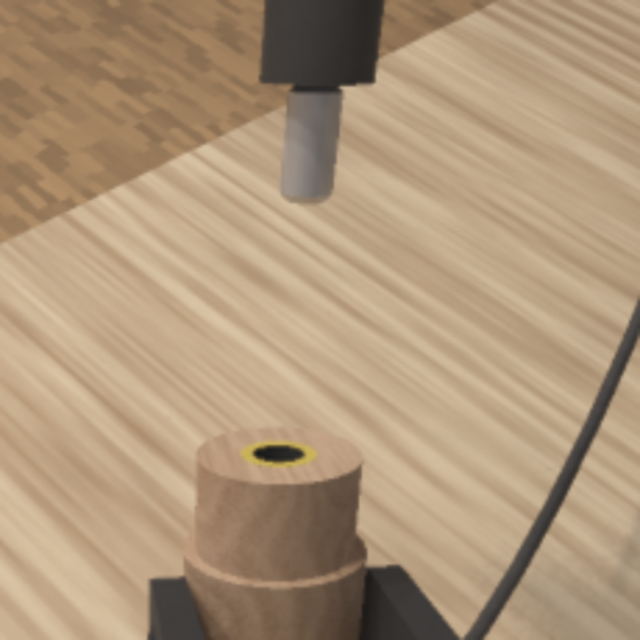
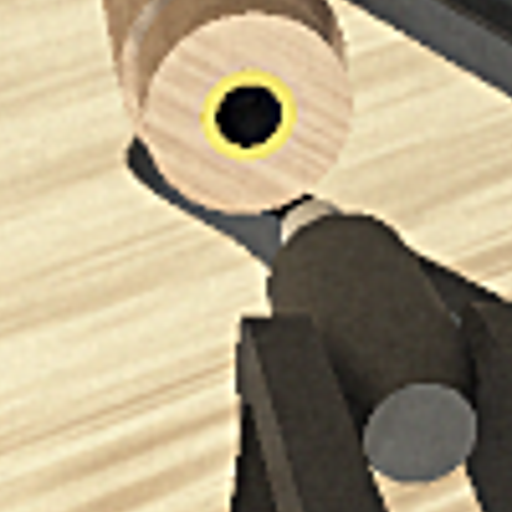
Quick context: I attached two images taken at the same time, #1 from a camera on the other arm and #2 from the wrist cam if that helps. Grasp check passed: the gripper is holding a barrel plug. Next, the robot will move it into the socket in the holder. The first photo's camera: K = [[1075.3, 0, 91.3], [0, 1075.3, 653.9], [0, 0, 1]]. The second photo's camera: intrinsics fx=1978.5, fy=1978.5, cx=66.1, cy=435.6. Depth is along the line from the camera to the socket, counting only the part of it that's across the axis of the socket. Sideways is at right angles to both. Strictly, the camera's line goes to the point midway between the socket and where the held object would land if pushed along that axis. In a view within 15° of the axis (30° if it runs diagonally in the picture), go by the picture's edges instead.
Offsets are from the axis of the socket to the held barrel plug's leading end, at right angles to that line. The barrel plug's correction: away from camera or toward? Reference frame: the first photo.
Away from the camera.

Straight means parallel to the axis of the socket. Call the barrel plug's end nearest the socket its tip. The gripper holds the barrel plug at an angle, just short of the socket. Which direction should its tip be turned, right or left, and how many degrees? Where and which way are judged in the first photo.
Right, 3 degrees

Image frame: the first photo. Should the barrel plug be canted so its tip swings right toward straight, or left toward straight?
Right

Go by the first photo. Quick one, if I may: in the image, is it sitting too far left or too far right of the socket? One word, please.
right

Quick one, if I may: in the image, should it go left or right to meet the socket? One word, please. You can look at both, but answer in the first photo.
left

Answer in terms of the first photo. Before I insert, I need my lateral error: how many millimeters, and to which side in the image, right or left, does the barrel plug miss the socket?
1.5 mm, right
